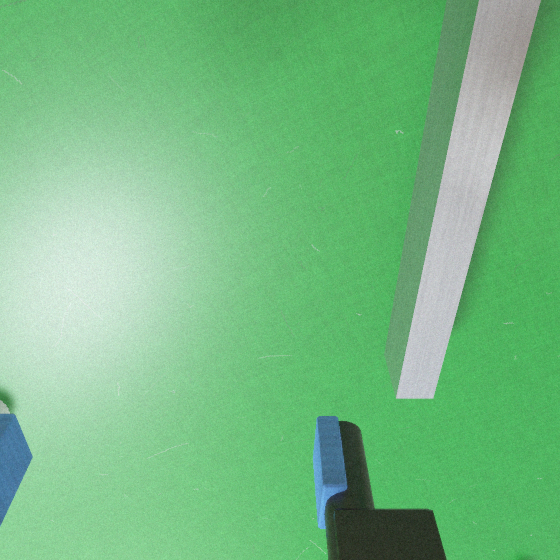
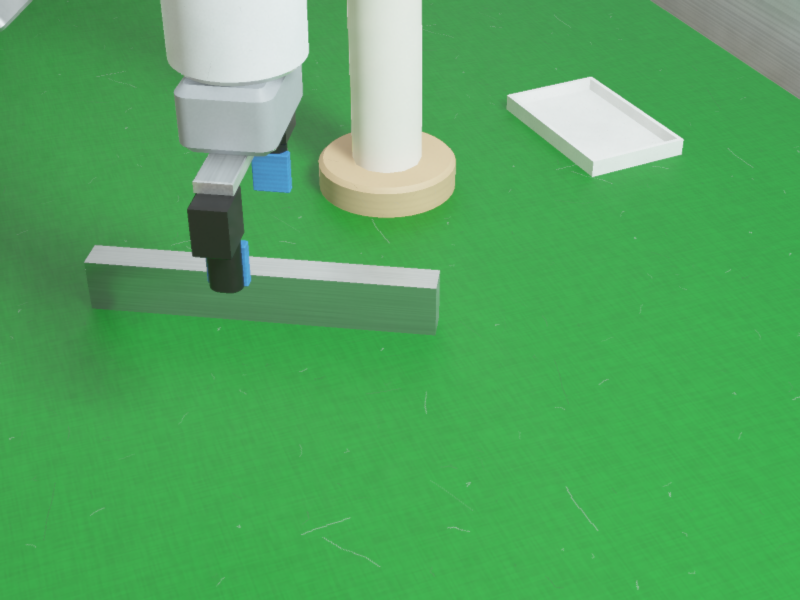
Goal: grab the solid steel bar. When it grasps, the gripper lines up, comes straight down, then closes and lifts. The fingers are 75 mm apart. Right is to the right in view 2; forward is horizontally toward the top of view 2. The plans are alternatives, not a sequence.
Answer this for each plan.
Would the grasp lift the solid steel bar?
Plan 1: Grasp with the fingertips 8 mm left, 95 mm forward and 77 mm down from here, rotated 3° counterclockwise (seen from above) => No
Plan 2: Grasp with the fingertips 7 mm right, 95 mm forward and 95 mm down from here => Yes
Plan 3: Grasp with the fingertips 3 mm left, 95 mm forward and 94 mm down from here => Yes
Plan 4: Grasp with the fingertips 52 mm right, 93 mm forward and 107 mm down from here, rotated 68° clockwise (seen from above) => No
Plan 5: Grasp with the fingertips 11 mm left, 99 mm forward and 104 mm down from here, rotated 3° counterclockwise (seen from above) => Yes
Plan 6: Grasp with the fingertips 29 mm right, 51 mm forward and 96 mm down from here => No
